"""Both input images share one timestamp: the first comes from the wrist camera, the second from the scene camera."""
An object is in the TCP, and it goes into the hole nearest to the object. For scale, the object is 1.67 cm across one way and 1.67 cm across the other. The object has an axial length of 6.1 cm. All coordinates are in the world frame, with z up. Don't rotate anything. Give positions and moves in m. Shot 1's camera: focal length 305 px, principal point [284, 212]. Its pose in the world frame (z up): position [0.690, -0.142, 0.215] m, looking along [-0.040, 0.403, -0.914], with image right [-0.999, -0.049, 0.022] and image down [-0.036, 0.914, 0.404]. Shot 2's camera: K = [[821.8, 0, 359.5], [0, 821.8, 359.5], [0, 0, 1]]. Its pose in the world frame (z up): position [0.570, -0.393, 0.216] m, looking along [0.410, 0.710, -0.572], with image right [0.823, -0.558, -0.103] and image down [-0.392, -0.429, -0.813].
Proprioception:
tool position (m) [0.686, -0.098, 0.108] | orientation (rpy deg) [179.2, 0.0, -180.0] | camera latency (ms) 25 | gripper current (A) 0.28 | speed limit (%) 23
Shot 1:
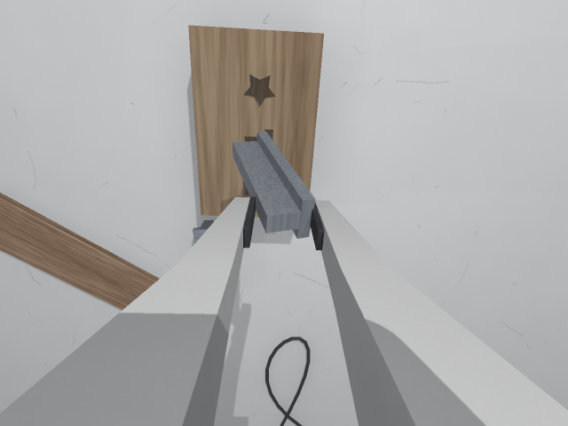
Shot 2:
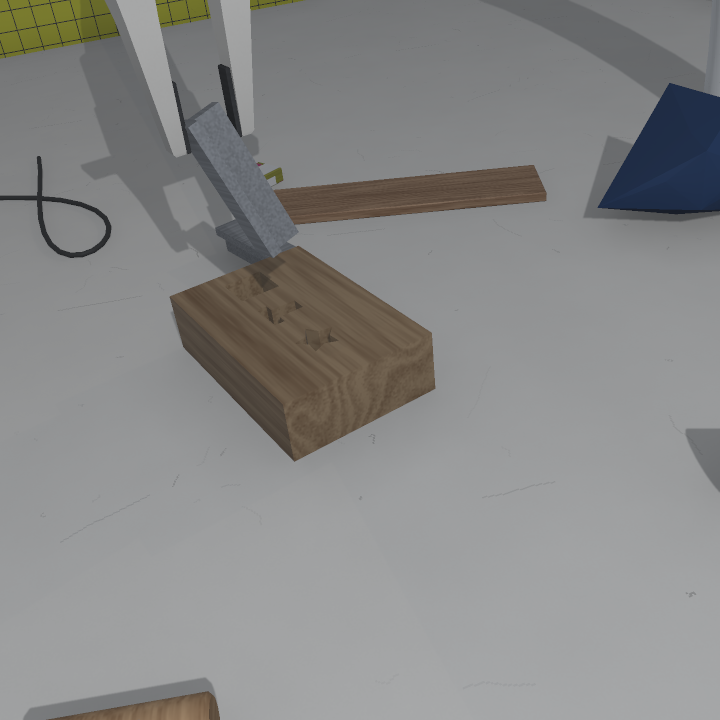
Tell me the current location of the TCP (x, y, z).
[0.686, -0.098, 0.108]

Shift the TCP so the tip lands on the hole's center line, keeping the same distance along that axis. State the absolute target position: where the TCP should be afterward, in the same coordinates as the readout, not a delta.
[0.683, -0.094, 0.108]
